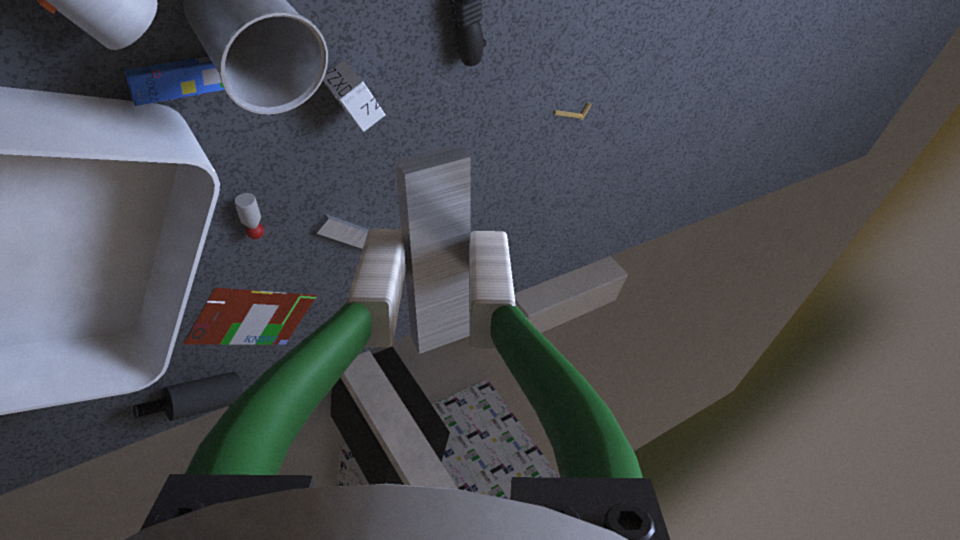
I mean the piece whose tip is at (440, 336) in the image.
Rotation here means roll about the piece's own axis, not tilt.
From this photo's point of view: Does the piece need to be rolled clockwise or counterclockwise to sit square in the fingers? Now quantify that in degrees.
Clockwise, 25 degrees
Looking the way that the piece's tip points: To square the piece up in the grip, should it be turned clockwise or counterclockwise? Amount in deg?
Clockwise, 25 degrees
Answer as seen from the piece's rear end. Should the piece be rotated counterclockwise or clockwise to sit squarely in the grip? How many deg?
Clockwise, 25 degrees
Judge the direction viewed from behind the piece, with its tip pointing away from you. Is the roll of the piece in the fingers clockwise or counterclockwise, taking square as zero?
Counterclockwise
